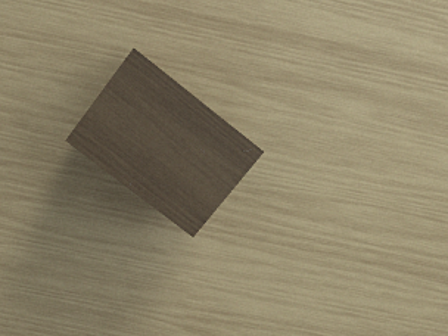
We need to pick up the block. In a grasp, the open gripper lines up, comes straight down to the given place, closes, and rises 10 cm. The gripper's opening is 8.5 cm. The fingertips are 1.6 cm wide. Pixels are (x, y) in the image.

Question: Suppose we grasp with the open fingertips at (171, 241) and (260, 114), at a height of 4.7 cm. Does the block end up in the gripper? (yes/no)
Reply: yes
